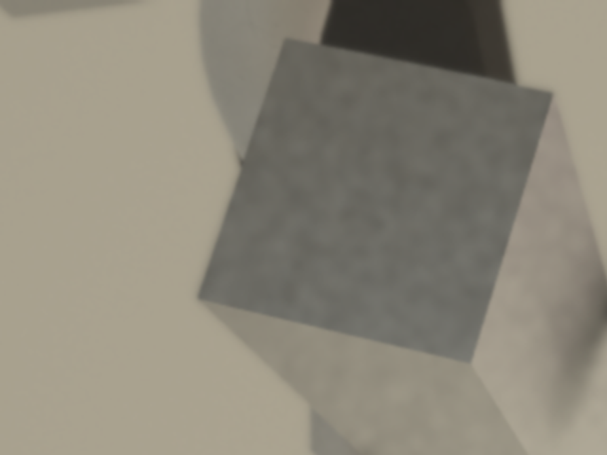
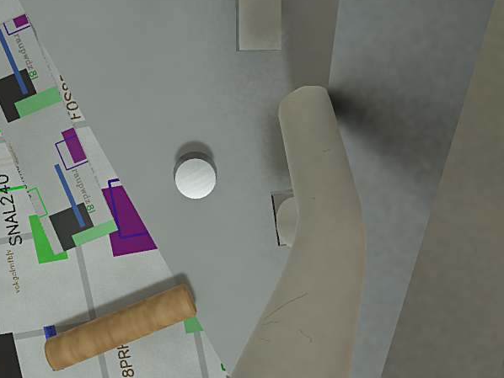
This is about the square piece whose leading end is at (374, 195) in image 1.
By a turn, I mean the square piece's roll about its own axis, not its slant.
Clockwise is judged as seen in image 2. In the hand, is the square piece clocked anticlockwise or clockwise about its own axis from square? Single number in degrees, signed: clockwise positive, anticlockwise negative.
-17
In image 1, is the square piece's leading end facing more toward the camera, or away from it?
Toward
